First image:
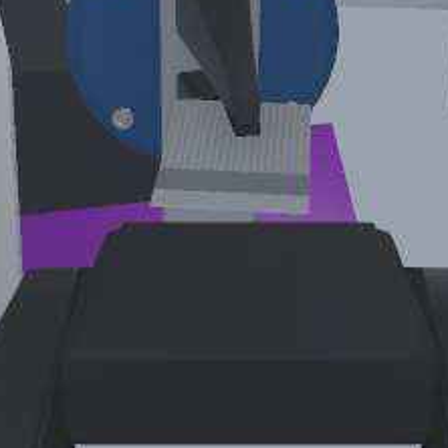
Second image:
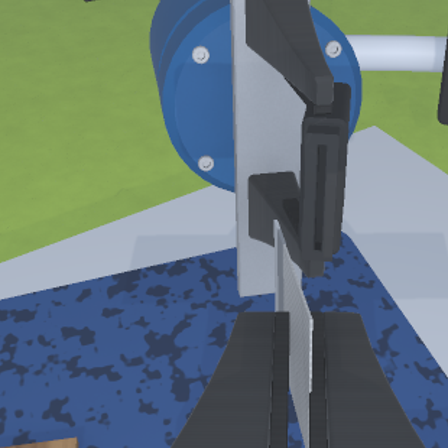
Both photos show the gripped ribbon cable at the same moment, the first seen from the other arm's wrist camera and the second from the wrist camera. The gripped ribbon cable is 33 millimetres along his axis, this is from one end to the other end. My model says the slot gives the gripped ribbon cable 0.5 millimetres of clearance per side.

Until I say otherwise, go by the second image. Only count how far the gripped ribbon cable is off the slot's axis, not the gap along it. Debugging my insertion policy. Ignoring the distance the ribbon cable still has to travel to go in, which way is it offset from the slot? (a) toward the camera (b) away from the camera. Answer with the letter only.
b
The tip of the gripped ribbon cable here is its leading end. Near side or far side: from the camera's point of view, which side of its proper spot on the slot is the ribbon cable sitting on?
Far side
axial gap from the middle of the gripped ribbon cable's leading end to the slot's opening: 28.5 mm
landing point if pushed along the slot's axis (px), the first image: [224, 290]
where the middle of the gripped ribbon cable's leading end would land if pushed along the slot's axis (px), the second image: [293, 210]
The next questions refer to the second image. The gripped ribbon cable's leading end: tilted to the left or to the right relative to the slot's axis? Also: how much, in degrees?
left, 15°
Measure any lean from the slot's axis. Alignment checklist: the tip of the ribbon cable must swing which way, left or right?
right
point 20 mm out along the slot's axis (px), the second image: [312, 245]
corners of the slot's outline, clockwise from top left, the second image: [318, 145], [325, 146], [320, 251], [313, 250]
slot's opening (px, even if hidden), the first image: [248, 248]
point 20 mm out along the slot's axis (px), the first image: [248, 192]
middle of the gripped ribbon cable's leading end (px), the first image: [229, 209]
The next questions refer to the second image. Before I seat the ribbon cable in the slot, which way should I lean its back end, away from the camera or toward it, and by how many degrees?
Away from the camera, by 6 degrees.
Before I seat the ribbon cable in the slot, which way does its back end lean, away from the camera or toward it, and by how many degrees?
Toward the camera, by 6 degrees.
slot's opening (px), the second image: [319, 200]
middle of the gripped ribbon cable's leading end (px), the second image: [276, 280]
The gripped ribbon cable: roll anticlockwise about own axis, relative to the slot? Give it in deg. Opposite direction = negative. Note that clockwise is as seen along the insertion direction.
1
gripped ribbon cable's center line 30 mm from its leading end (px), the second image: [306, 380]
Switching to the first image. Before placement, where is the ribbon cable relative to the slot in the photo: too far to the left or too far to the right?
It's too far to the left.
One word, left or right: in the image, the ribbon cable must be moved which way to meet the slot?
right
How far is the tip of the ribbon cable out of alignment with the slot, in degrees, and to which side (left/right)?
3 degrees, left
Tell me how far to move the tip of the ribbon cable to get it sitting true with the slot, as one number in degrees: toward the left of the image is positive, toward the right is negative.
-3°
